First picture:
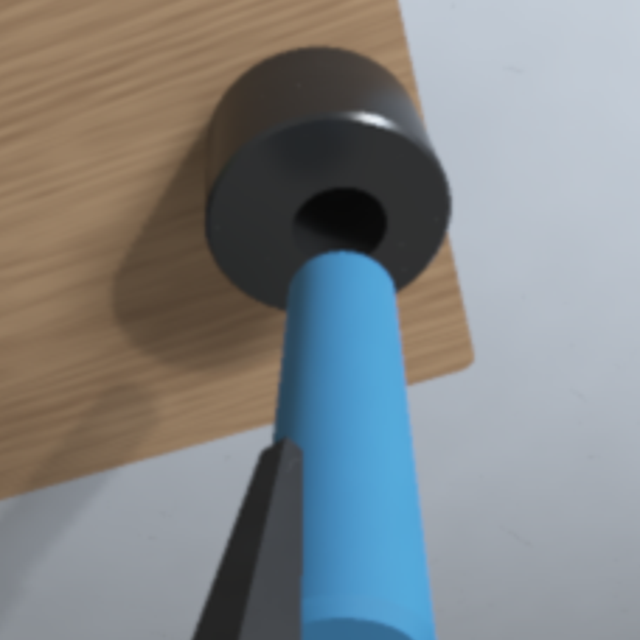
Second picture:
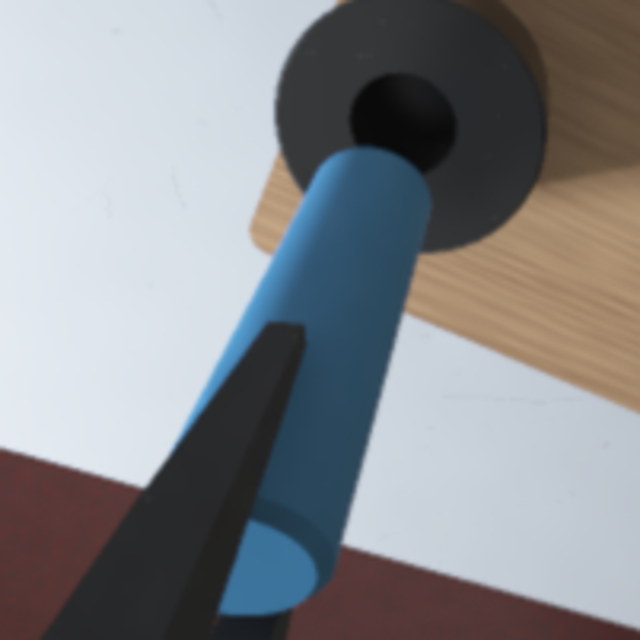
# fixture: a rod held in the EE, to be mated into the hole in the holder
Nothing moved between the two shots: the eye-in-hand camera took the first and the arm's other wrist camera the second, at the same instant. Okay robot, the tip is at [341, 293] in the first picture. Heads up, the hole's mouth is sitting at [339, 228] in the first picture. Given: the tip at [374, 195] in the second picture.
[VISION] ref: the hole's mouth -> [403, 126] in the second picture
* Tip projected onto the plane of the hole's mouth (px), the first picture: [325, 213]
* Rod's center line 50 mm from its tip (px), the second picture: [315, 347]
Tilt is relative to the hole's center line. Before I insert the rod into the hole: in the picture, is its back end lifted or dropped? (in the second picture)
Dropped
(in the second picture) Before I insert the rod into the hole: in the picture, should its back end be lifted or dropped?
Lifted
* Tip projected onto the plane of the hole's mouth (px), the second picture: [402, 150]
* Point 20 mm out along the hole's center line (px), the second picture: [387, 148]
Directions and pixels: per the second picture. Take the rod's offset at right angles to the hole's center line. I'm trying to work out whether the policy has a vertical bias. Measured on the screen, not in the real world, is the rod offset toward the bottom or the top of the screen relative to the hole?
Bottom
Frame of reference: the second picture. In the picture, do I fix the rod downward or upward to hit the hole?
Fix it upward in the picture.
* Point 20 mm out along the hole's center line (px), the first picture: [349, 272]
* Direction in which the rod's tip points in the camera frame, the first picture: [0.00, -0.57, 0.82]
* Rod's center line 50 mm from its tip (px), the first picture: [342, 442]
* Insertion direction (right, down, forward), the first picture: [-0.13, -0.68, 0.72]
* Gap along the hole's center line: 33.9 mm
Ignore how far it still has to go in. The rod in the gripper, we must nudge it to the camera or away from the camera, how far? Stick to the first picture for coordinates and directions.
Away from the camera, 5.9 mm.
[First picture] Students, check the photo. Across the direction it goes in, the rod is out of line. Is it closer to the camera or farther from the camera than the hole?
Closer
